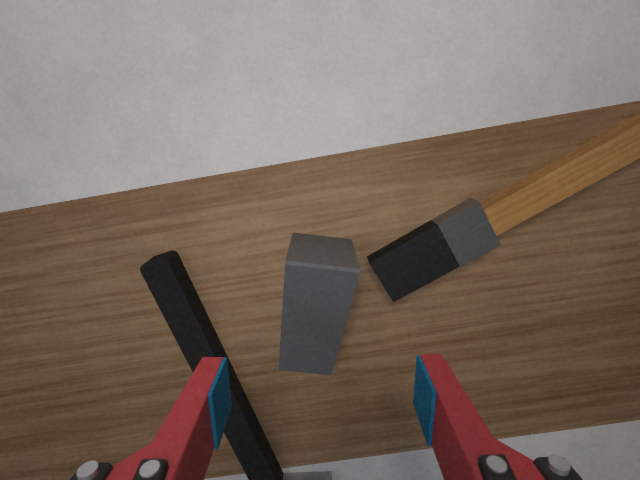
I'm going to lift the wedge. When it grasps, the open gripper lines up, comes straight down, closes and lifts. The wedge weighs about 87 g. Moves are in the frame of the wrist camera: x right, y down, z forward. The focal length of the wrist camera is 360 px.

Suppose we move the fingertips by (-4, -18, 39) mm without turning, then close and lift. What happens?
The fingers miss it, and close on air.

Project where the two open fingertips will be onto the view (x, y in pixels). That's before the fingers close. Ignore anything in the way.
(241, 313) and (385, 311)

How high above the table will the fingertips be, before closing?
53 mm

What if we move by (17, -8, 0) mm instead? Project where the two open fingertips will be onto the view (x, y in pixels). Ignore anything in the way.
(273, 360) and (458, 357)

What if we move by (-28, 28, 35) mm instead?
(190, 411) and (338, 409)
